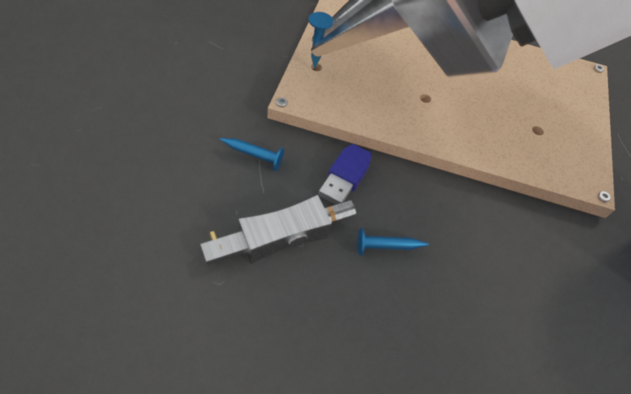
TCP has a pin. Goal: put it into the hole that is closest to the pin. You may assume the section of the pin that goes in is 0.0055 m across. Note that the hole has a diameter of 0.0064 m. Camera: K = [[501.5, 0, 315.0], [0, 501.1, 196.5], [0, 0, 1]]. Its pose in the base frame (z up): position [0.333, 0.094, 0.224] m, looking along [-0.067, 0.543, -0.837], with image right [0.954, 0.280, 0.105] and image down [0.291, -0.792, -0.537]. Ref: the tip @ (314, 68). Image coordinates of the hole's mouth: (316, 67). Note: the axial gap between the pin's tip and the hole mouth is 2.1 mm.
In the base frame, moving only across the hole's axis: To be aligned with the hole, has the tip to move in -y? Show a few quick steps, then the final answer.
Move right ≈ 1.0 mm, along [0.98, 0.19, 0.00]
Move away from the camera ≈ 3.2 mm, along [-0.19, 0.98, 0.00]
y: 1.0 × 0.19 + 3.2 × 0.98 = 3.3 mm
Final answer: no
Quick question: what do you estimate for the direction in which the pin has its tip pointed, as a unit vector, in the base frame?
[0.00, 0.00, -1.00]
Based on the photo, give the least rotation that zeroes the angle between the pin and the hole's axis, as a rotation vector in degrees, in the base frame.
[0, 0, 0]
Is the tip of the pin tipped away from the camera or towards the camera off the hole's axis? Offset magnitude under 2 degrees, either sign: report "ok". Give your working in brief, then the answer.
If it were straight, the pin would be seen about 47° from end-on
It's seen about 47° from end-on
Its tail end leans 47 - 47 = 0°
Final answer: ok
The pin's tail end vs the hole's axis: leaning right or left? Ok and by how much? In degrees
0 degrees
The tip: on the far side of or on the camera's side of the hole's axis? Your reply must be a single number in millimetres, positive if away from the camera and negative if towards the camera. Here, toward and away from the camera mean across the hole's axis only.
-3.2
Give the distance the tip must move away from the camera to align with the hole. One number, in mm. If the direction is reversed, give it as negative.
3.2
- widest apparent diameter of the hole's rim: 12 px
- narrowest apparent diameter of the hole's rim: 8 px
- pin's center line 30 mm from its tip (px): (320, 21)
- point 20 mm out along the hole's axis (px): (320, 37)
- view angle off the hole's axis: 48 degrees
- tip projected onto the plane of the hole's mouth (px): (314, 71)
